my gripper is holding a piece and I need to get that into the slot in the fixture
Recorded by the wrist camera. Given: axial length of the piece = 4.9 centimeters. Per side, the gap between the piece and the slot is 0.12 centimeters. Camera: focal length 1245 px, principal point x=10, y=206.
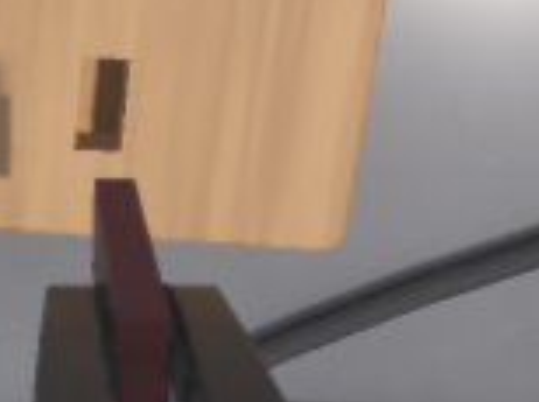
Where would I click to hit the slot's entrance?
x=102, y=105

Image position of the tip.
x=112, y=223

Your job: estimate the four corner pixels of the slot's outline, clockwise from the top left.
x=82, y=56, x=130, y=59, x=121, y=152, x=74, y=149

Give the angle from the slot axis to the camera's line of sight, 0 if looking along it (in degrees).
17°

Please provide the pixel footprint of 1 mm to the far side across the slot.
5.3

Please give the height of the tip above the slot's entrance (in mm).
38 mm

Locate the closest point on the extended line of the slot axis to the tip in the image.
x=118, y=176

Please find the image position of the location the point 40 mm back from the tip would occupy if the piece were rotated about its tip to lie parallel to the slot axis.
x=136, y=344

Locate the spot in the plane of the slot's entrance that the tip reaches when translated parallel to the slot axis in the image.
x=97, y=145

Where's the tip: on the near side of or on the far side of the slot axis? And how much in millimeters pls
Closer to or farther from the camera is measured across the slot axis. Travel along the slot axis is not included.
far side, 7 mm

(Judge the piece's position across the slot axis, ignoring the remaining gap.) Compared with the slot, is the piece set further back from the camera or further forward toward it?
Further back

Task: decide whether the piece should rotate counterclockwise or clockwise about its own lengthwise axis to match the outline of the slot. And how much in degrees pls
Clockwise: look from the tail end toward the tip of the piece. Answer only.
clockwise, 4°

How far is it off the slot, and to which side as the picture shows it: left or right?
2 mm to the left

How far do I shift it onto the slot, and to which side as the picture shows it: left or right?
2 mm to the right
